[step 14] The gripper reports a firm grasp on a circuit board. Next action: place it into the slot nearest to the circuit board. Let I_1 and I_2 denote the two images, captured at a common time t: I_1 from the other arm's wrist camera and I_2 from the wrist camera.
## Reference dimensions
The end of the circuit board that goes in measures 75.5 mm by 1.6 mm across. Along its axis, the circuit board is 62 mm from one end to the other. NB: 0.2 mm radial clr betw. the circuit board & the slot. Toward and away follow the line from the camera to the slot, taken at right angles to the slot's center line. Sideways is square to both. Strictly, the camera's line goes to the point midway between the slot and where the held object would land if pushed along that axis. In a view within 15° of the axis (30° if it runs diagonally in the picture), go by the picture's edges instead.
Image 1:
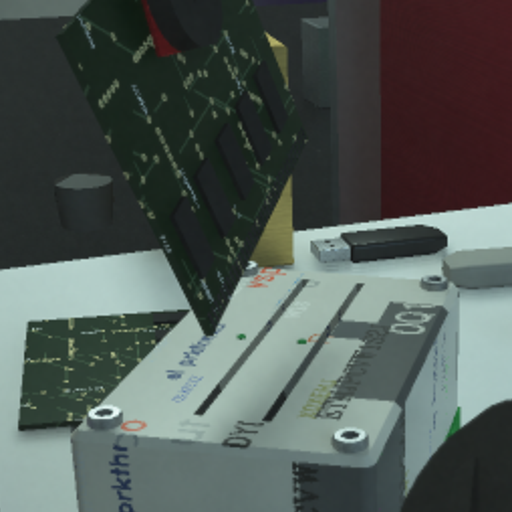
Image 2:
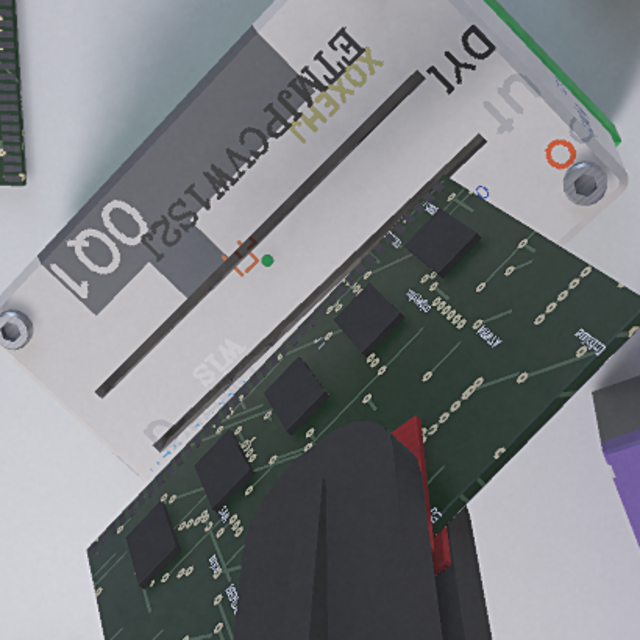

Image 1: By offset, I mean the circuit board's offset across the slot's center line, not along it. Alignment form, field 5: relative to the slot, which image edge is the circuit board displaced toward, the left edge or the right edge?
Right edge

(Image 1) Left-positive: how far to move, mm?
2 mm

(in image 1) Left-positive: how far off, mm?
-2 mm

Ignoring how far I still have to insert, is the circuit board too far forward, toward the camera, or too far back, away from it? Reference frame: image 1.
It's too far back.

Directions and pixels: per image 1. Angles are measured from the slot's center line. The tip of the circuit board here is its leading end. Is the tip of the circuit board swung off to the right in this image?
Yes.

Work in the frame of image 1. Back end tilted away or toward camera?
toward
